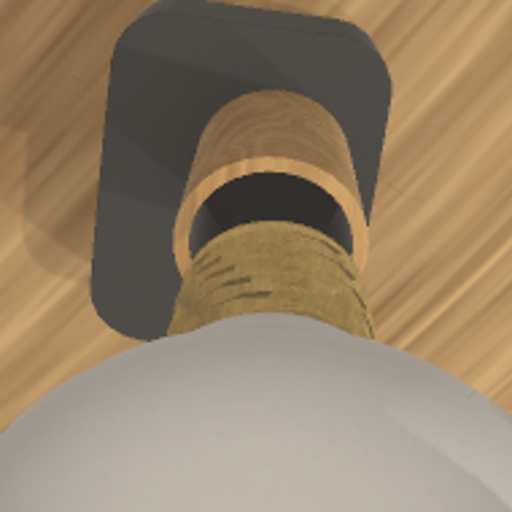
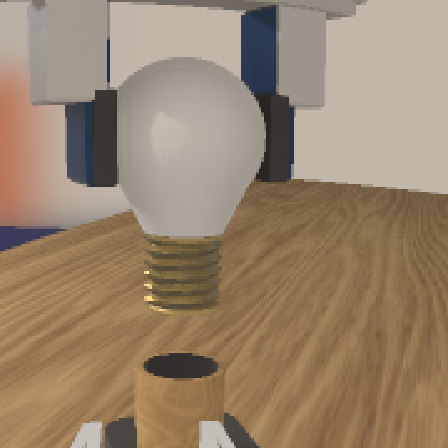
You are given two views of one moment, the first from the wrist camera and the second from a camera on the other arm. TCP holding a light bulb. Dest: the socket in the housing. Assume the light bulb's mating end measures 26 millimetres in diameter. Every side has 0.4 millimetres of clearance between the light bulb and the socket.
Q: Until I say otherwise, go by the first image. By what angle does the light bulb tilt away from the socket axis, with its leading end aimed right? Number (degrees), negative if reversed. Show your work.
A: Leading end at [272, 298]
30 mm back along its center line: [270, 429]
If it were straight, that would be at [270, 429]
The difference has a component of 0.0 px left
At about 9.53 px/mm, that's 0.0 / 9.53 = 0.0 mm
Its tail end leans asin(0.0 / 30) = 0° that way
=> 0
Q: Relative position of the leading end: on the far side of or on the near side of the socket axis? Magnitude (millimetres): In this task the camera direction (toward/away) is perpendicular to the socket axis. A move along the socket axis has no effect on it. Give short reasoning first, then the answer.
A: The first image: leading end at [272, 298], socket at [270, 246]
The second image: leading end at [182, 307], socket at [180, 365]
Let g be the gap along the axis, d the offset away from the first image's camera, and s the offset to the right in the first image
s ≈ 0.5 mm
In the first image it looks 7.4 mm out along the axis: 0.44 g + 0.9 d = 7.4
In the second image it looks 19.9 mm out along the axis: 0.94 g + 0.32 d - 0.13 s = 19.9
Solving: g = 22.1 mm, d = -2.6 mm
=> Near side, 2.6 mm
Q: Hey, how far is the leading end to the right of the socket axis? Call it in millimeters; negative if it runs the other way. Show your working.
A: Leading end at [272, 298], socket at [270, 246]
Gap along the axis ≈ 22.1 mm
Pushed straight in, it lands at [274, 232]
Its miss has a component of 3.2 px right
Scale that way ≈ 6.19 px/mm
Offset = 3.2 / 6.19 = 0.5 mm
=> 0.5
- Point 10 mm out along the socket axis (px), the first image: [269, 274]
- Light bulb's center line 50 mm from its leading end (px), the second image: [183, 158]
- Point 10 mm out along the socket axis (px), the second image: [181, 338]
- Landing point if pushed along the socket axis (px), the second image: [182, 368]
